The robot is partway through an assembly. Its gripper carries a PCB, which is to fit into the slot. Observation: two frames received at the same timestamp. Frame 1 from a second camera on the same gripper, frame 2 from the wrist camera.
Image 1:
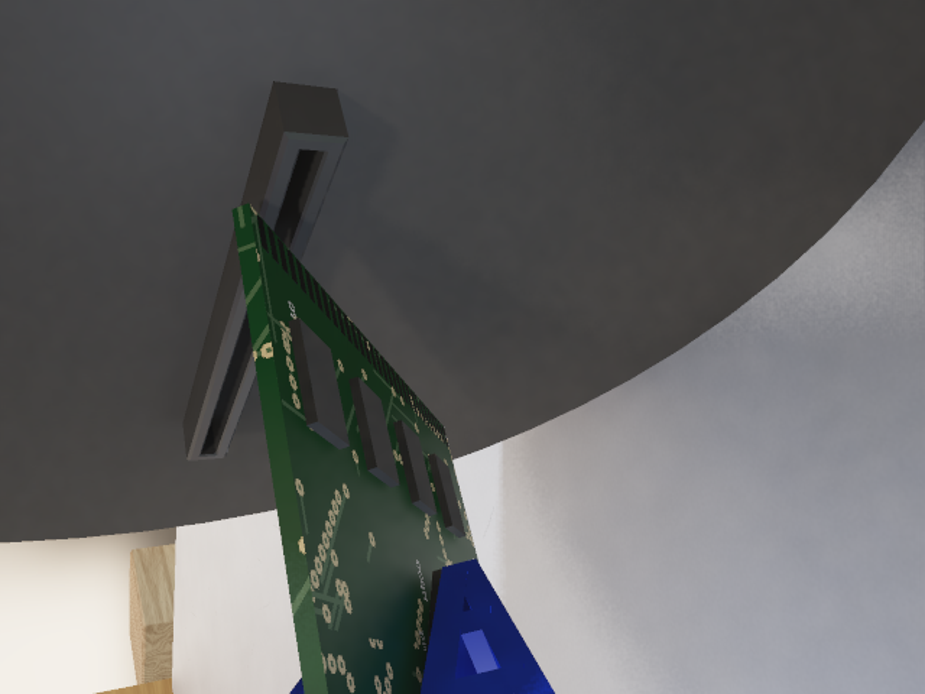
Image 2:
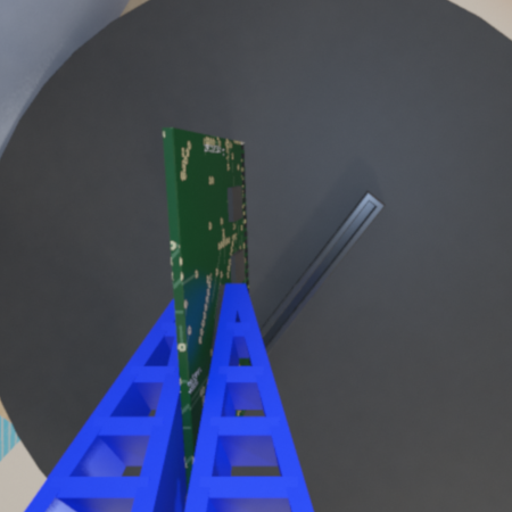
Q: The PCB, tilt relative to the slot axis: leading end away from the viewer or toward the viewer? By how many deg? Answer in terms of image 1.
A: 0°
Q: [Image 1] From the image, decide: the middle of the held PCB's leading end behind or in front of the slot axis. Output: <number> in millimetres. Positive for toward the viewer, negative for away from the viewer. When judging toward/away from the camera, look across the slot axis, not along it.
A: -3.7
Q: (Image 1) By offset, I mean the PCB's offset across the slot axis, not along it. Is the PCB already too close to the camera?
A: No
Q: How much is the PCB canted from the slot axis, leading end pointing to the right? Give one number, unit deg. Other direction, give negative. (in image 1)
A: 0
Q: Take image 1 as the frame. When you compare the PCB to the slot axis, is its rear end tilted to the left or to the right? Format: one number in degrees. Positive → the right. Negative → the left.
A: 0
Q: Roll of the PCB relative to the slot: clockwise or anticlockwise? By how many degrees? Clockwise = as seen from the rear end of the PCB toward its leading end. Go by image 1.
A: 38° anticlockwise
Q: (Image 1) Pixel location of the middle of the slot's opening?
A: (246, 343)
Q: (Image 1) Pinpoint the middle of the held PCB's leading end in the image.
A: (367, 347)
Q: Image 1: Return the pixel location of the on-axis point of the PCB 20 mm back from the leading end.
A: (402, 504)
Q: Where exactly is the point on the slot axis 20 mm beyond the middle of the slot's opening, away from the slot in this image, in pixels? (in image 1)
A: (272, 510)
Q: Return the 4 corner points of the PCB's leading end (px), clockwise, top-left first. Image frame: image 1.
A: (237, 214), (254, 208), (441, 423), (431, 426)
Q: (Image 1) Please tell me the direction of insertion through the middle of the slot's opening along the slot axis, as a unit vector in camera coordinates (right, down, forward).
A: [-0.25, -0.86, 0.44]
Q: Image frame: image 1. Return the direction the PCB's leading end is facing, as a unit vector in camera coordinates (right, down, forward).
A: [-0.24, -0.86, 0.45]
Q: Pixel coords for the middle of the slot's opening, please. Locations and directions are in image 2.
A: (293, 305)
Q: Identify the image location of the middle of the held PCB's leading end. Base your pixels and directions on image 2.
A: (245, 274)
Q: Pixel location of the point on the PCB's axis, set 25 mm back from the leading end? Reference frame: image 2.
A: (222, 298)
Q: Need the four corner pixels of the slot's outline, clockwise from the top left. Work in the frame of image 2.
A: (367, 203), (374, 208), (226, 398), (219, 393)
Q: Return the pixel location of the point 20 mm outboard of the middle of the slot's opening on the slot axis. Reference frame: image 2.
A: (283, 327)
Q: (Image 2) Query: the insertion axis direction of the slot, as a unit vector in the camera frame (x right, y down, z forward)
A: [0.05, -0.22, 0.97]
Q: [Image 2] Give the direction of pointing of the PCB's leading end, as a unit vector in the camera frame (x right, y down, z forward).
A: [0.05, -0.23, 0.97]
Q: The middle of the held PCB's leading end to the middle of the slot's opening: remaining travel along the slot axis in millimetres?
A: 1.4 mm
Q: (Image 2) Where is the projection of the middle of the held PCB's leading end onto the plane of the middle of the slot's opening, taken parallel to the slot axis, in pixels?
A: (246, 273)
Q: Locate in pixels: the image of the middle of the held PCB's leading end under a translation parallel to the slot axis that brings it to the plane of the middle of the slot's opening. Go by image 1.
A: (365, 337)
